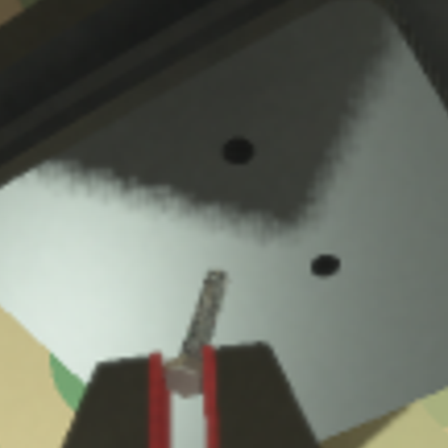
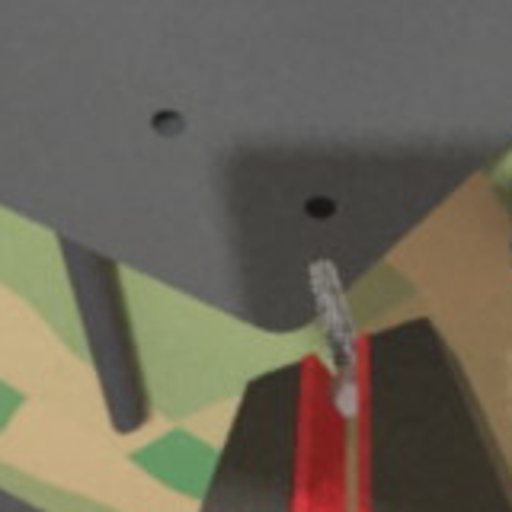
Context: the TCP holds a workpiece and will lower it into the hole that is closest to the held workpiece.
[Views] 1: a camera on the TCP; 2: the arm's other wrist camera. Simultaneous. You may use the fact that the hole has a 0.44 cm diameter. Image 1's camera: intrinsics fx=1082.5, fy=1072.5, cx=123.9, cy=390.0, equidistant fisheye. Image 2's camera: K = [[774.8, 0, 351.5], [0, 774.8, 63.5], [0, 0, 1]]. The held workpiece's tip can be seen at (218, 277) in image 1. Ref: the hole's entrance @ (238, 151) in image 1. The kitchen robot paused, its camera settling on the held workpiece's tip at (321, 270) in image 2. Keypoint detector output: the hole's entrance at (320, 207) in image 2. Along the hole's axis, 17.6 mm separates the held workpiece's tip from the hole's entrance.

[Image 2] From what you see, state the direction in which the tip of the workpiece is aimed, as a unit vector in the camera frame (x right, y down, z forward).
[-0.23, -0.43, 0.87]

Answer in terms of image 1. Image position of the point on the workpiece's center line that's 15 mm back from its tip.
(189, 365)

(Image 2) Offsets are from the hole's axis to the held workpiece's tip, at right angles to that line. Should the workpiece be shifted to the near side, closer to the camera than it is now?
No

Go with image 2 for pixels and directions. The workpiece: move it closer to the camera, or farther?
Farther

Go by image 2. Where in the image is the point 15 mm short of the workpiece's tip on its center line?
(352, 374)

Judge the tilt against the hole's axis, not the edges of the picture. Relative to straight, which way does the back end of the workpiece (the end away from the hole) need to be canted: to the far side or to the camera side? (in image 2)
Far side

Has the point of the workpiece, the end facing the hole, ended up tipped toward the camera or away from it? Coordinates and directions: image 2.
Away from it

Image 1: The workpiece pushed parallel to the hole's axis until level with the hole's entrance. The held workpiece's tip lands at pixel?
(213, 190)

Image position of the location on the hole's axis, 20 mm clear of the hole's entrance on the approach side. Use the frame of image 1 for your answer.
(247, 250)

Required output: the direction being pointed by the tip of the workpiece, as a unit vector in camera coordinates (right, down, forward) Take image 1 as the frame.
[0.27, -0.73, 0.63]

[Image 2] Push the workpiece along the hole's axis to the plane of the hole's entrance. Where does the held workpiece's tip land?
(325, 168)

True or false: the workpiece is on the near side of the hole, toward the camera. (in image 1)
False

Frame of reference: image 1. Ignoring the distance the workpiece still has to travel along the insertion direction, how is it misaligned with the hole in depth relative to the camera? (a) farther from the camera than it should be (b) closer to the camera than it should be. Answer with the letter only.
a
